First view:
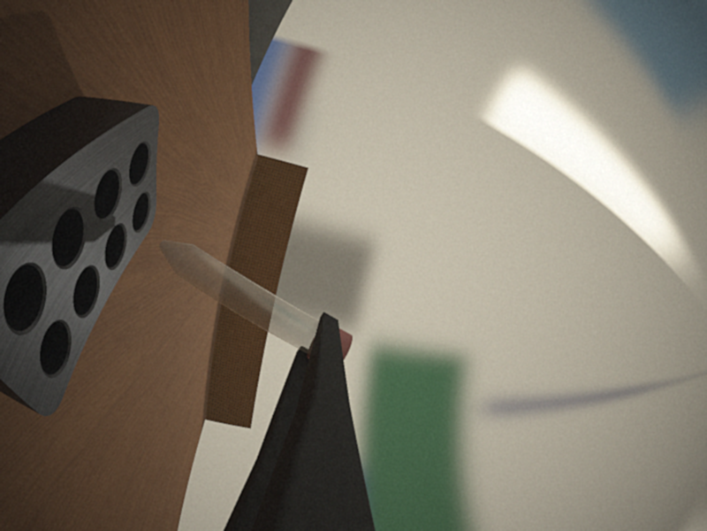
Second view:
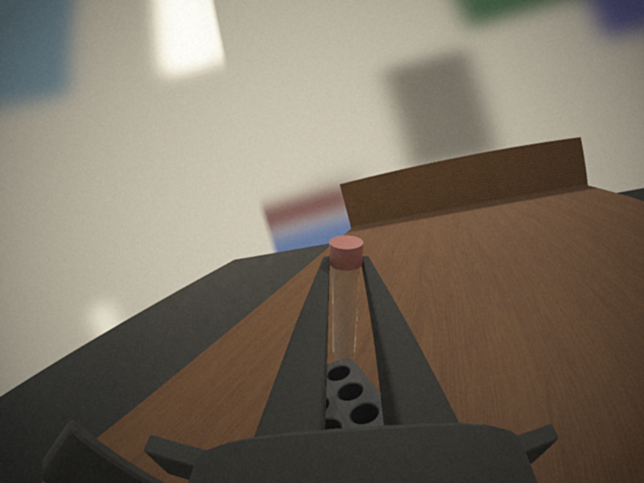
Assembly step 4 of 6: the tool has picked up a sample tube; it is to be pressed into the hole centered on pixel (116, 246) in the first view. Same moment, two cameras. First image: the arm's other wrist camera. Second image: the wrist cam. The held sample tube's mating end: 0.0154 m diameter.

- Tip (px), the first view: (161, 243)
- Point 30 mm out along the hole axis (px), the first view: (177, 263)
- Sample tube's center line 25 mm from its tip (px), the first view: (205, 272)
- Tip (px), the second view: (343, 362)
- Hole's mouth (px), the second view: (349, 391)
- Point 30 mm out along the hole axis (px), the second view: (340, 359)
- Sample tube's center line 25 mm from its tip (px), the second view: (344, 338)
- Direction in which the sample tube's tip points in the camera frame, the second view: [0.02, 0.92, 0.40]
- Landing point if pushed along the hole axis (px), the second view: (348, 379)
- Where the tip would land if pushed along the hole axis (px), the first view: (130, 235)
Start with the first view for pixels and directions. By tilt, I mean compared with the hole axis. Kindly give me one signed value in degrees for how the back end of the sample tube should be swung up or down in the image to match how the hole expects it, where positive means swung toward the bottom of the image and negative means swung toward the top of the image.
-17.7°
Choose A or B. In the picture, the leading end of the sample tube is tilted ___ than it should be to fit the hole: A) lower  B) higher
B
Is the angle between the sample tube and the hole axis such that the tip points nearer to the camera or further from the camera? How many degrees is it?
3.9° further
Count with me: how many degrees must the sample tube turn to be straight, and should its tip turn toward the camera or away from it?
3.9 degrees, toward the camera.
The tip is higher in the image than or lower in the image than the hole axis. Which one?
Higher
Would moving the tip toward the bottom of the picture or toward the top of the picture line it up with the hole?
Down
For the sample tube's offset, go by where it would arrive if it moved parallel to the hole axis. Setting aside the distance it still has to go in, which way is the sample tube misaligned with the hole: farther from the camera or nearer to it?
Farther
